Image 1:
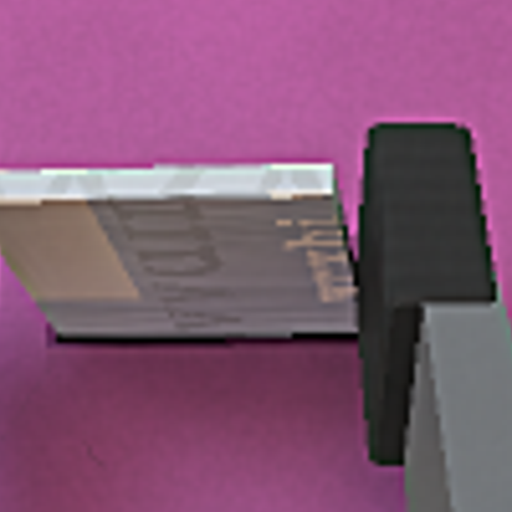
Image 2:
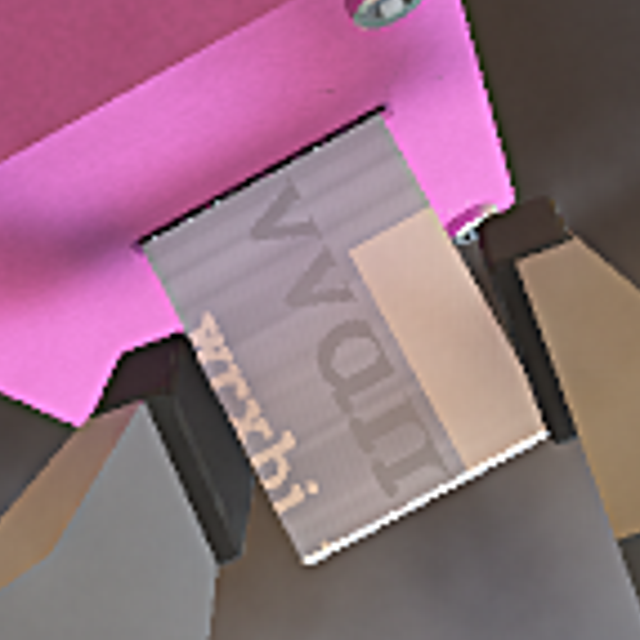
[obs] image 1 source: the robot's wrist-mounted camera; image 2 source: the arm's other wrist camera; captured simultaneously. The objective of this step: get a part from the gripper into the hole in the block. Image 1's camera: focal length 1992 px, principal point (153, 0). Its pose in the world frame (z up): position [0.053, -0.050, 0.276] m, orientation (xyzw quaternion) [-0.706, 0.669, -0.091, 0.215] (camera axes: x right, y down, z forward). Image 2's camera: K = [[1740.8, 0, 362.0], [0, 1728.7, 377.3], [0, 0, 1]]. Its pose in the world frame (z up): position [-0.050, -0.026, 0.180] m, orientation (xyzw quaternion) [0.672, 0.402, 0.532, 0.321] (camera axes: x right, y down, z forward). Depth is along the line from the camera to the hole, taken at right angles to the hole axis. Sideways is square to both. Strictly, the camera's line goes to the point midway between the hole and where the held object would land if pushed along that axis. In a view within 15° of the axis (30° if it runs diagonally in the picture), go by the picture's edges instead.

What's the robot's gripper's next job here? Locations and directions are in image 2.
It's lined up and straight, so slide it straight in.
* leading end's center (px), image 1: (211, 322)
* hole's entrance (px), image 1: (209, 321)
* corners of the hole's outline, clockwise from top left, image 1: (55, 305), (368, 301), (368, 338), (53, 341)
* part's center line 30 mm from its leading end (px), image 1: (149, 192)
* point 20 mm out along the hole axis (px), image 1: (170, 240)
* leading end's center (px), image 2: (261, 181)
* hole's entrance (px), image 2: (262, 179)
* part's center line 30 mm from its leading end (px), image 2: (419, 476)
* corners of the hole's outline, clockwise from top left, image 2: (136, 243), (383, 105), (388, 116), (145, 251)
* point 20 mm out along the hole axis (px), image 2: (366, 372)
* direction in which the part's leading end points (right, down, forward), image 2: [-0.46, -0.86, 0.23]
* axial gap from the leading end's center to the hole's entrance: 0.2 mm
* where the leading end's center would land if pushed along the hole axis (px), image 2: (260, 180)
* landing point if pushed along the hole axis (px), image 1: (211, 322)

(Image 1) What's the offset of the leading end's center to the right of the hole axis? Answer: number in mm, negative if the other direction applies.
0.1
